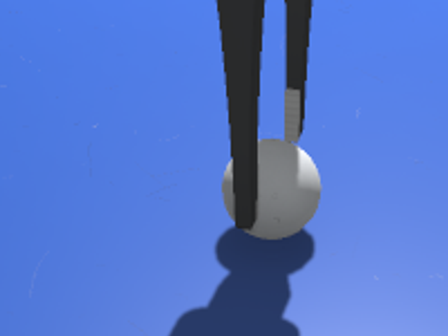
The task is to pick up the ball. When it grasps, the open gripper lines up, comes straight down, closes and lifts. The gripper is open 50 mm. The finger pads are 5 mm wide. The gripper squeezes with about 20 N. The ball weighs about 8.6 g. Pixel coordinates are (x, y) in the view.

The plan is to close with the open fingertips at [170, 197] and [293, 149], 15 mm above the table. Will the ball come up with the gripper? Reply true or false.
false
